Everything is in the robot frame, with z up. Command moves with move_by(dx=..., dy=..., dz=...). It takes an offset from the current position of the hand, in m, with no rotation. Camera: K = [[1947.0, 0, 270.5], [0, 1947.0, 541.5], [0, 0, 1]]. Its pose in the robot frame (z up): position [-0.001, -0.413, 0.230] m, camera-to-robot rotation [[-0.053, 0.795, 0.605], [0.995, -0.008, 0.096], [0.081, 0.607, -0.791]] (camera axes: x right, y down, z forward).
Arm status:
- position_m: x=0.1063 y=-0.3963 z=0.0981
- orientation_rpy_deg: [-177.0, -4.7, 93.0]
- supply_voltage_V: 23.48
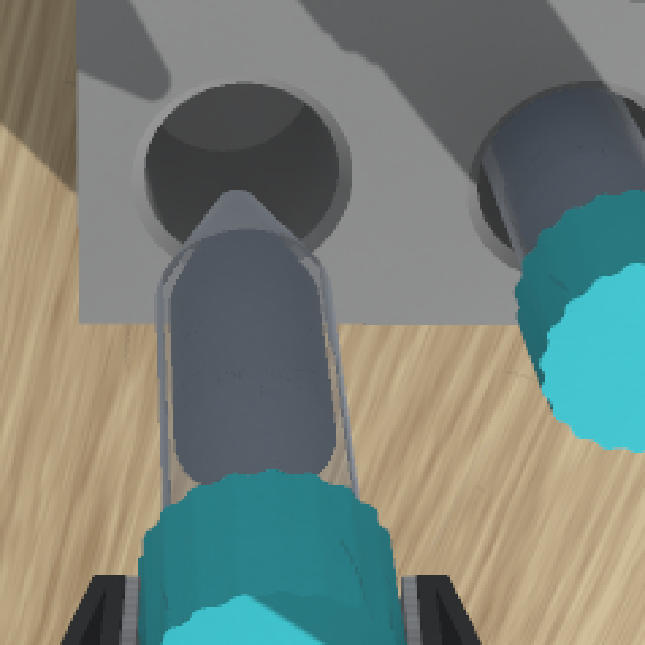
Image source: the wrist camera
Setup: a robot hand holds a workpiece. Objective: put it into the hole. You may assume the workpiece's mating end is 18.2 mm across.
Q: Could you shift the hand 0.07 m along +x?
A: move_by(dx=0.0700, dy=0.0000, dz=0.0000)

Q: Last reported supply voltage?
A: 23.48 V
